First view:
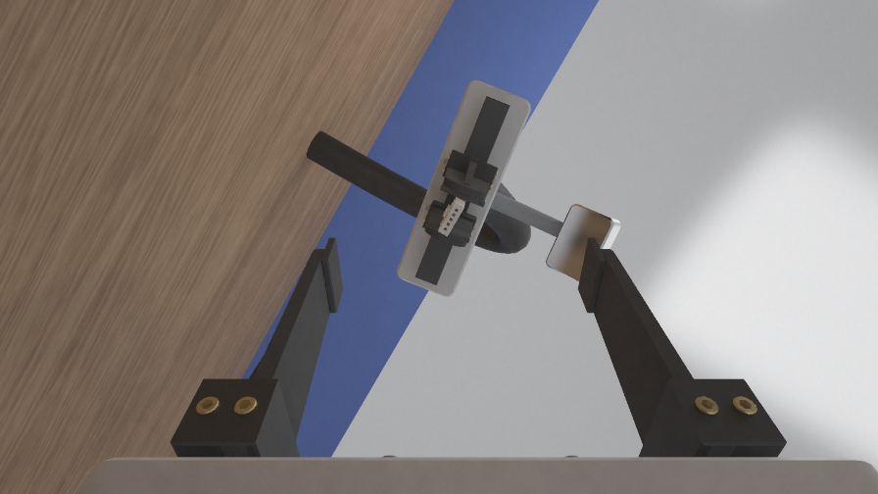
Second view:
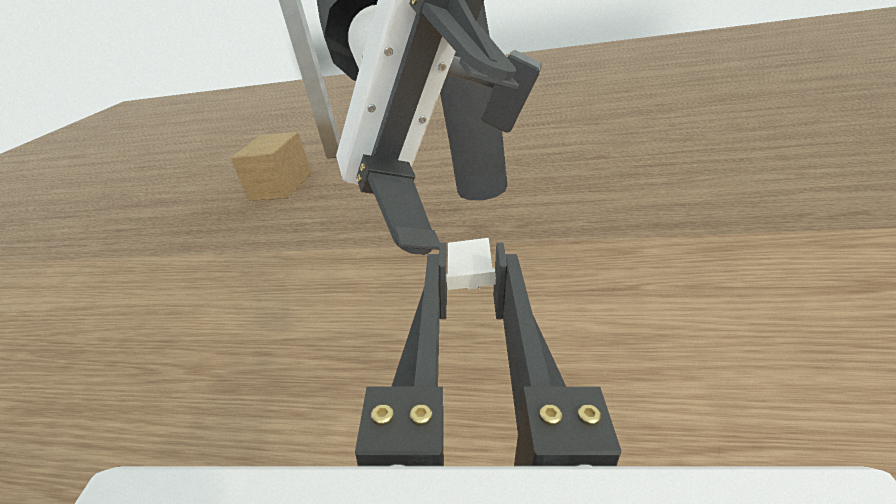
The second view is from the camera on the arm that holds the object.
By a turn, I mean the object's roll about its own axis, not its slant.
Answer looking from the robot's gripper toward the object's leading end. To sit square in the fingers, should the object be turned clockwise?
Yes
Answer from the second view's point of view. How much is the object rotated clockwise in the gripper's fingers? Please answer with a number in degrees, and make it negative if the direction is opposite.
-9
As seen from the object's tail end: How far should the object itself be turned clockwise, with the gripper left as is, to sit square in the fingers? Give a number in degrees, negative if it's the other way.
9
